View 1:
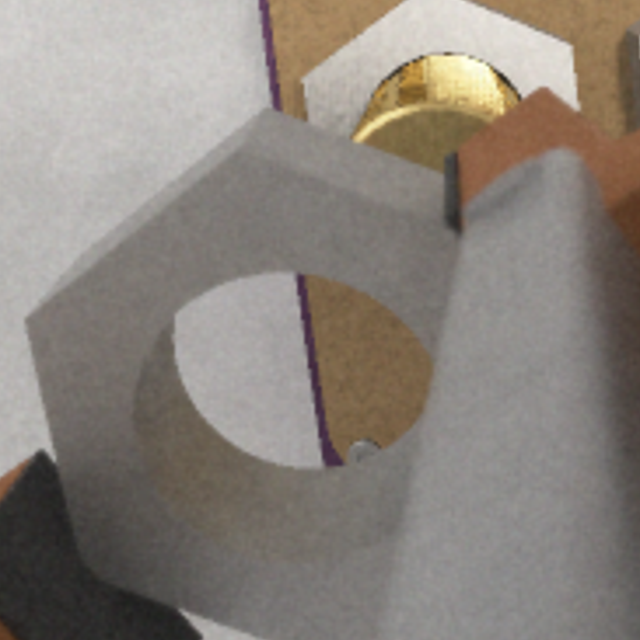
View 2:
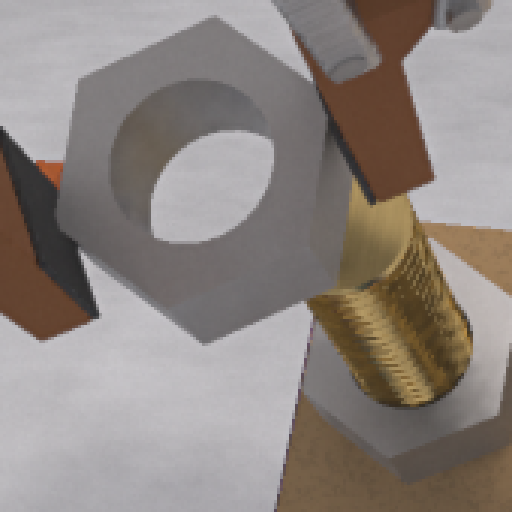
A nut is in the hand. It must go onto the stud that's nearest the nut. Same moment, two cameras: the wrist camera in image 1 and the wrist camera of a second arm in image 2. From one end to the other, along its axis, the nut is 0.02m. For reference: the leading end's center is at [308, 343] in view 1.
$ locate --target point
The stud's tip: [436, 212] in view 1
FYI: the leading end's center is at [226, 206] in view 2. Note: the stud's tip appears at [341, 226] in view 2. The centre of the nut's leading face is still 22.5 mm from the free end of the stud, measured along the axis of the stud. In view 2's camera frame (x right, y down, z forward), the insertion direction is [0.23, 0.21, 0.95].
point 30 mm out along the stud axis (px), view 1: [429, 273]
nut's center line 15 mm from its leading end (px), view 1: [294, 399]
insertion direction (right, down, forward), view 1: [0.01, -0.04, 1.00]
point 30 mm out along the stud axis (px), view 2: [299, 152]
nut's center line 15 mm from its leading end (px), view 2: [200, 173]
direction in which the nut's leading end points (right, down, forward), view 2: [0.22, 0.16, 0.96]
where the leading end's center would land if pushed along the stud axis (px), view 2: [262, 259]
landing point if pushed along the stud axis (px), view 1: [330, 289]
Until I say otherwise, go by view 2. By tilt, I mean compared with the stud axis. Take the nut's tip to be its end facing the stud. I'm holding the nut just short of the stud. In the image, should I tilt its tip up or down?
Down
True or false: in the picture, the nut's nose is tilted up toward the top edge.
True
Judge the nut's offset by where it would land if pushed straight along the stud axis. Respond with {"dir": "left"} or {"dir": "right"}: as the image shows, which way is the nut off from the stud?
{"dir": "left"}
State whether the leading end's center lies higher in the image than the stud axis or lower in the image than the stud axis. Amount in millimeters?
4.4 mm lower
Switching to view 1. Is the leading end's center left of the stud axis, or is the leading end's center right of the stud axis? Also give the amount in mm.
11.1 mm left
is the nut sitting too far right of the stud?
no
